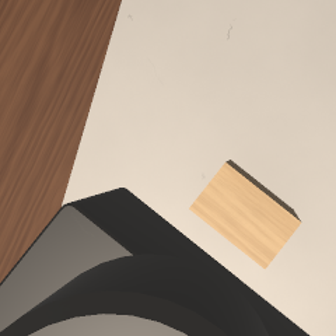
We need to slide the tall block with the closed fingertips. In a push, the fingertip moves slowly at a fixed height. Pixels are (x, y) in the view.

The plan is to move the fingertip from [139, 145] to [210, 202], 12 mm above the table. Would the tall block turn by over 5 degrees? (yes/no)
yes

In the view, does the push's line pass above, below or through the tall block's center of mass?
Below it

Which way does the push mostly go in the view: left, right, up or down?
right
